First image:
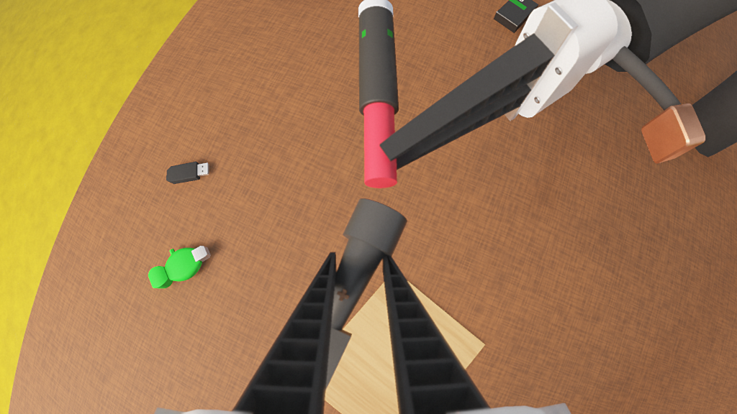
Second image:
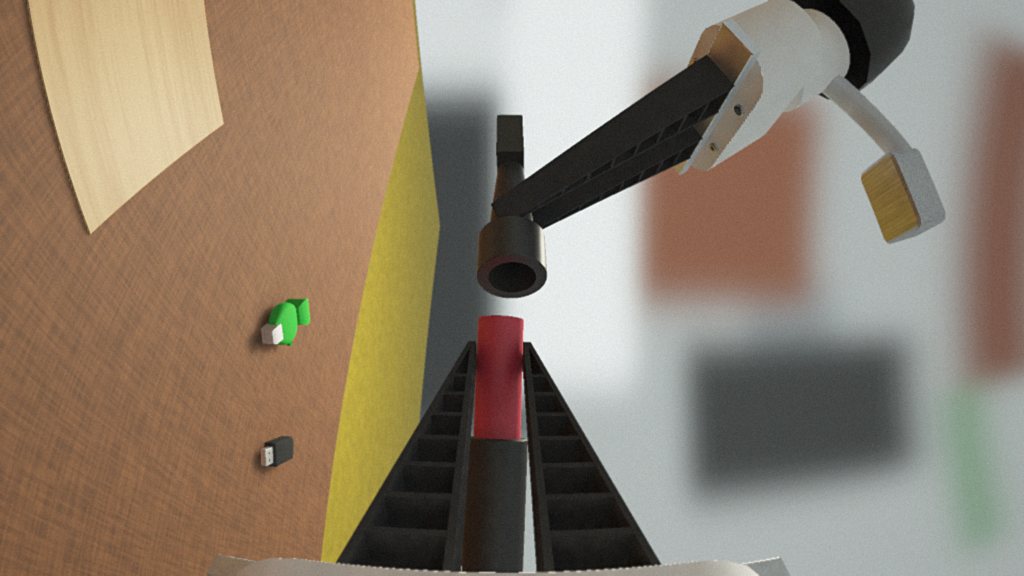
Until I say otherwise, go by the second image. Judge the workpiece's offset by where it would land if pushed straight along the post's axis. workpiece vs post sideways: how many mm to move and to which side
3 mm, left
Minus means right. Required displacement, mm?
3 mm
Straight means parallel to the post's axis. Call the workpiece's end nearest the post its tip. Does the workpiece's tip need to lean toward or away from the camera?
It needs to lean away from the camera.
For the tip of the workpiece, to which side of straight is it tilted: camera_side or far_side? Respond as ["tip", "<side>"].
["tip", "camera_side"]
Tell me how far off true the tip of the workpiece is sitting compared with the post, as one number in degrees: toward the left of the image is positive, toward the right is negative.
-2°
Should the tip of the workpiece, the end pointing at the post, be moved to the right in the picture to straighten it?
No
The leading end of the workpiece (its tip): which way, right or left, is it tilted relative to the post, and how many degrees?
Right, 2°
